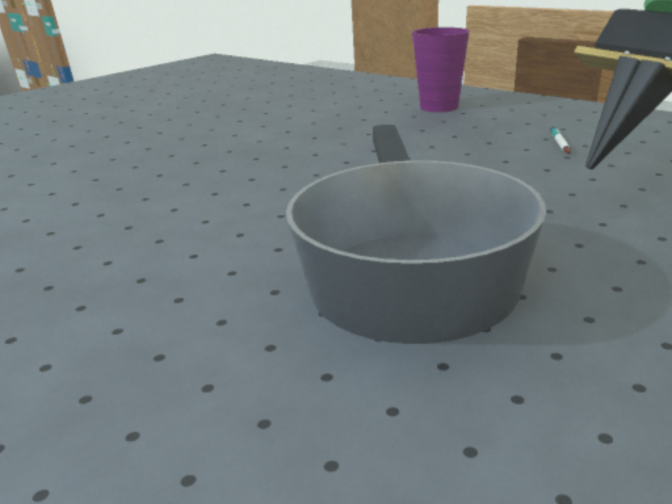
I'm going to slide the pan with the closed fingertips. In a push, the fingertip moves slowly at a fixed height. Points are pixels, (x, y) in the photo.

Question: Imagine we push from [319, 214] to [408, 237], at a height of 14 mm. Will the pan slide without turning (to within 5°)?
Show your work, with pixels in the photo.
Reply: In the photo, it goes mostly right.
The center of mass is at [413, 251]. Projected to the push's height, it's at [413, 260].
The push's line passes above the center of mass.
Pushing right, above the center of mass, turns it clockwise.
Answer: No
